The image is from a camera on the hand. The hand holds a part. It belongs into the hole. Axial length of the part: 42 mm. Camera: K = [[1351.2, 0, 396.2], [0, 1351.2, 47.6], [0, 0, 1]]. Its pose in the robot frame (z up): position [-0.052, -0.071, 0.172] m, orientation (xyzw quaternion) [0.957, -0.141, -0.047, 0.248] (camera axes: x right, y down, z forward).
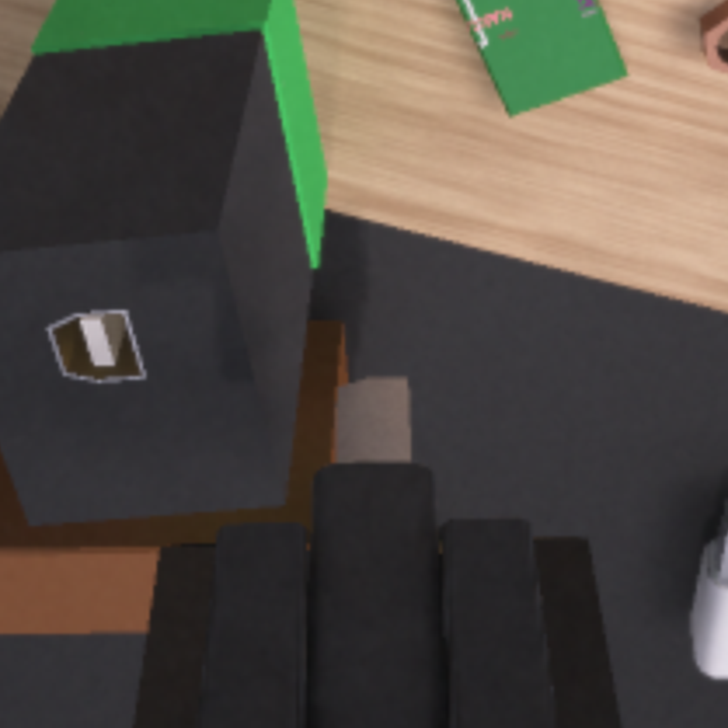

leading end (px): (372, 404)
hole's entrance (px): (95, 347)
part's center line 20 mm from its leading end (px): (375, 566)
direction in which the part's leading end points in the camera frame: [-0.03, -0.52, 0.85]
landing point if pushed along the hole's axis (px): (373, 394)

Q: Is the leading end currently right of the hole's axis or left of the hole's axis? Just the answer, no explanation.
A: right

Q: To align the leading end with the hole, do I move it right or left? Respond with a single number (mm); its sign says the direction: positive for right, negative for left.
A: -29.4

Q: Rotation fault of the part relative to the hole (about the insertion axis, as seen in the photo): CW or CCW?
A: CW

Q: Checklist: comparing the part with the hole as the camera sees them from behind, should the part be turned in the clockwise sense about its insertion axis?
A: No

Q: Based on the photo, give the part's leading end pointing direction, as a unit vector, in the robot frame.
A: [-0.03, 0.05, -1.00]

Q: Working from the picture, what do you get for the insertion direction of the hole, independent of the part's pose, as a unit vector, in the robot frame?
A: [0.00, 0.00, -1.00]

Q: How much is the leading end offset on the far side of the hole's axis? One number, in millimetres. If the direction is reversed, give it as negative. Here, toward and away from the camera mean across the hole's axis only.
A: +0.3

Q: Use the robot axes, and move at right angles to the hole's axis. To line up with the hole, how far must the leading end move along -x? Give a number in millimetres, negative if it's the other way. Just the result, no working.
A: +25.8

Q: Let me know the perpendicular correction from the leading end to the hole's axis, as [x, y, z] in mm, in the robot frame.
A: [-25.8, 14.1, 0.0]

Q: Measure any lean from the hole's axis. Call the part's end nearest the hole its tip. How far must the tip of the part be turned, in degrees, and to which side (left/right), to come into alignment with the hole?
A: 3 degrees, right
